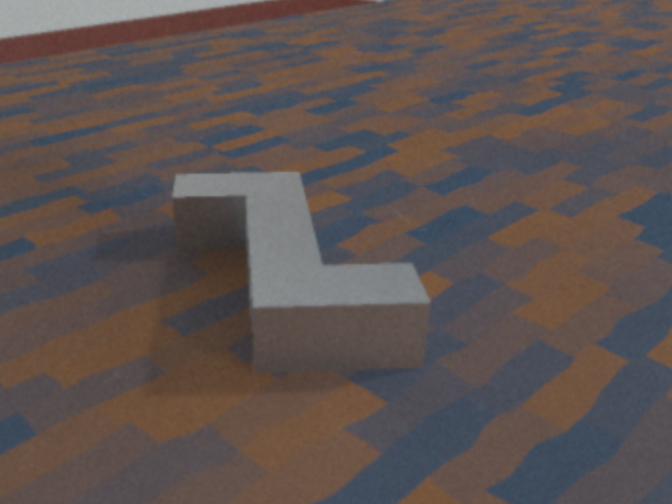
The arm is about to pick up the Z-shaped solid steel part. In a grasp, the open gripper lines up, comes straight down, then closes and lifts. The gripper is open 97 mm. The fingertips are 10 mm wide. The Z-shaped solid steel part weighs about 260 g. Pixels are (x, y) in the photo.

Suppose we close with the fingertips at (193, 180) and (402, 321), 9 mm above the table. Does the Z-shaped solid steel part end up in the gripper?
No
